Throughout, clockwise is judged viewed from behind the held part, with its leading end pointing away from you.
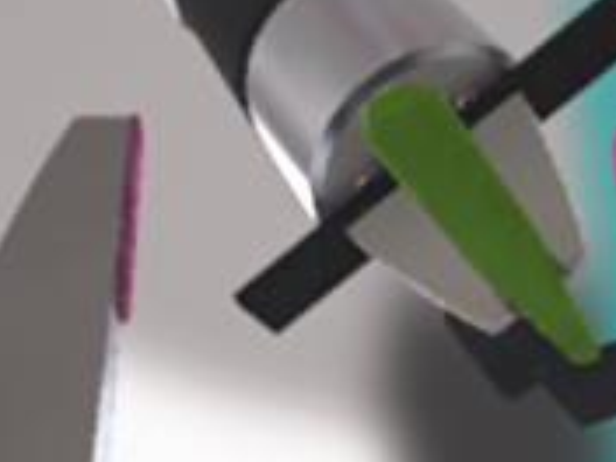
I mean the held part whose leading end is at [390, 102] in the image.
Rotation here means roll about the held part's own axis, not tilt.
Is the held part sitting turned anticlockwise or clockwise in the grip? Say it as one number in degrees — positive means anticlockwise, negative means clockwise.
20
